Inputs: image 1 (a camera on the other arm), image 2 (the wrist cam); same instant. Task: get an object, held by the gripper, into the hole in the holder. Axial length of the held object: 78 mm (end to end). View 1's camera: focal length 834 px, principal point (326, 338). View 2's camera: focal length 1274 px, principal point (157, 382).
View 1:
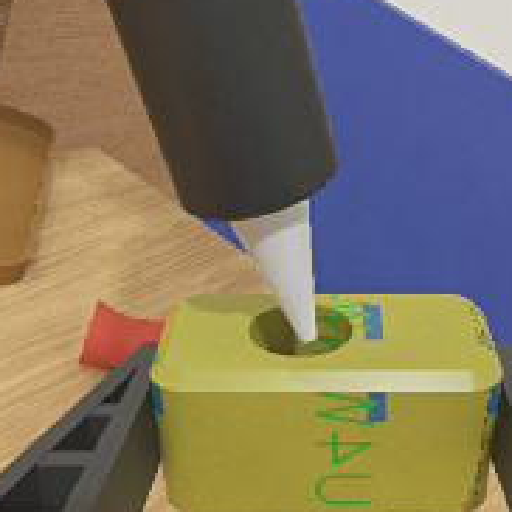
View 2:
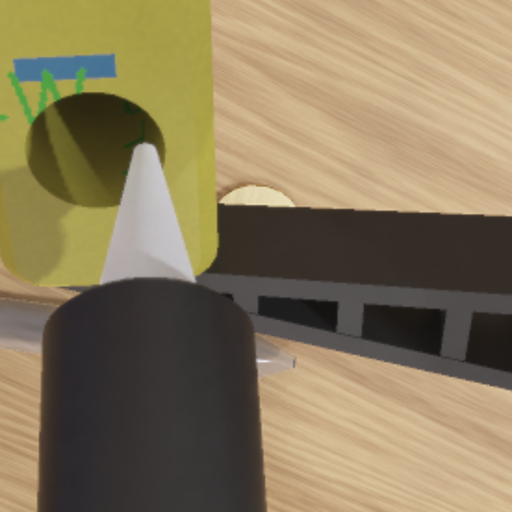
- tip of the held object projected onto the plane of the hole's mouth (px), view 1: (308, 348)
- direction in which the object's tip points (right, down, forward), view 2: [-0.02, -0.86, 0.51]
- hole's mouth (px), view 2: (95, 152)
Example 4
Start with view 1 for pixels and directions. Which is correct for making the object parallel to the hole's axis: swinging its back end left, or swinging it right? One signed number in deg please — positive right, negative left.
14.0
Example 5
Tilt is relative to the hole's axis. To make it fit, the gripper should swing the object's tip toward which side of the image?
Left
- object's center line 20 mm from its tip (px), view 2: (148, 313)
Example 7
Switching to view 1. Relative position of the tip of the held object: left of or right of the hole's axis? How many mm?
1 mm right
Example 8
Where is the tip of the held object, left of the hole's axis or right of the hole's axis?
right
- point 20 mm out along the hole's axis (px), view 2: (88, 277)
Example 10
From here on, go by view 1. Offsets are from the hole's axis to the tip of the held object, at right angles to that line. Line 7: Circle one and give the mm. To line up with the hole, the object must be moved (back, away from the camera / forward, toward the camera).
Back, away from the camera, 5 mm
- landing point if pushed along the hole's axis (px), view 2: (145, 140)
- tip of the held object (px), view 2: (145, 150)
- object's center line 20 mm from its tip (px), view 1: (266, 203)
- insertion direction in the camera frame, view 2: [0.00, -0.71, 0.70]
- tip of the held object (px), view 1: (308, 337)
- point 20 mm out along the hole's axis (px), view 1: (298, 196)
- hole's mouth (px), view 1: (300, 328)
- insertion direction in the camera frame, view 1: [0.00, 0.85, 0.52]
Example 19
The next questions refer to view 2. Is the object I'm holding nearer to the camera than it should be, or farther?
It's nearer than it should be.
